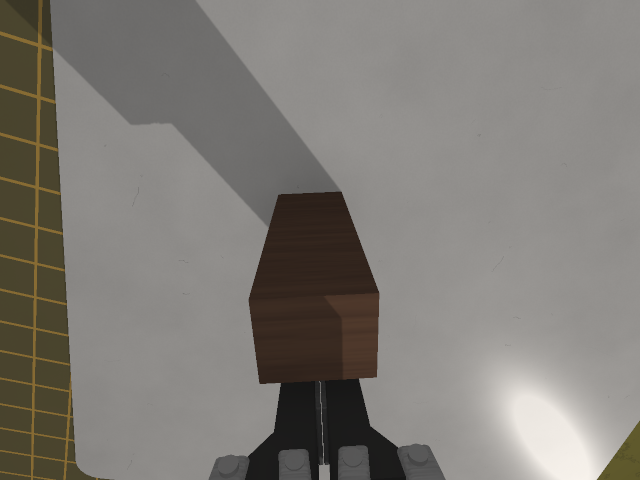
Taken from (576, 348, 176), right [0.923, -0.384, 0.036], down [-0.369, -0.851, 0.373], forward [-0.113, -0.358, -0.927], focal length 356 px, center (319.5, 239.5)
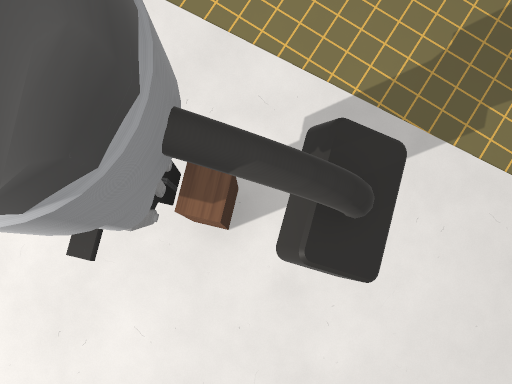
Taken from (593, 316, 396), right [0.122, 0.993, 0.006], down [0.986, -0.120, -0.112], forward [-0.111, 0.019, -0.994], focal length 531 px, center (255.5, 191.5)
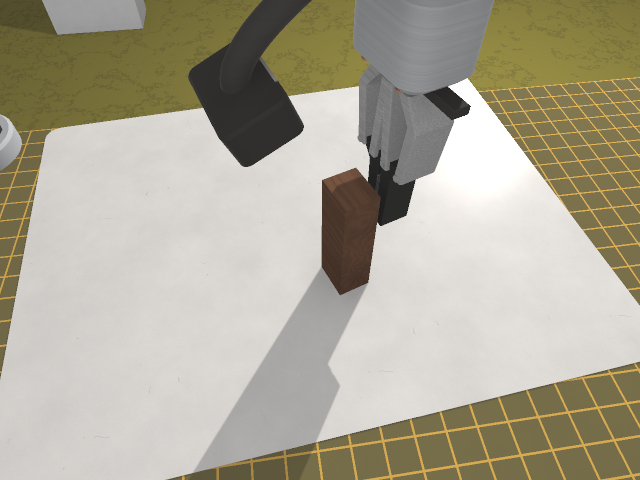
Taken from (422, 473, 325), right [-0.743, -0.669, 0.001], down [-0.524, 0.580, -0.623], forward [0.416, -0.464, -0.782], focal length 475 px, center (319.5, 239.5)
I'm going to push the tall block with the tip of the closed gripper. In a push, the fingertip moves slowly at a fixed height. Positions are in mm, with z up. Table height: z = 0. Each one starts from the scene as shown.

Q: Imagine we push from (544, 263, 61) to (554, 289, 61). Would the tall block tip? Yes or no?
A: Yes

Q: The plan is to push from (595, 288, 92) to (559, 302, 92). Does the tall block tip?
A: Yes.
